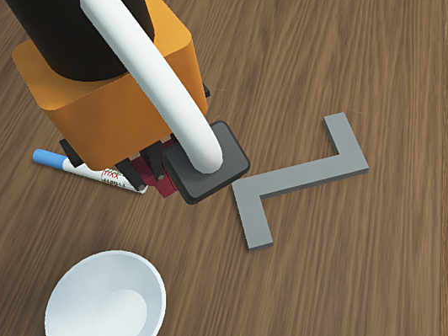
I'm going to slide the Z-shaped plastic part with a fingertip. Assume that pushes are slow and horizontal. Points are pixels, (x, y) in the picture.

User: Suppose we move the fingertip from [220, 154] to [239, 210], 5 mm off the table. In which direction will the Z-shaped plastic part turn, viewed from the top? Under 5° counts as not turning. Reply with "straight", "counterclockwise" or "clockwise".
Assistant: counterclockwise
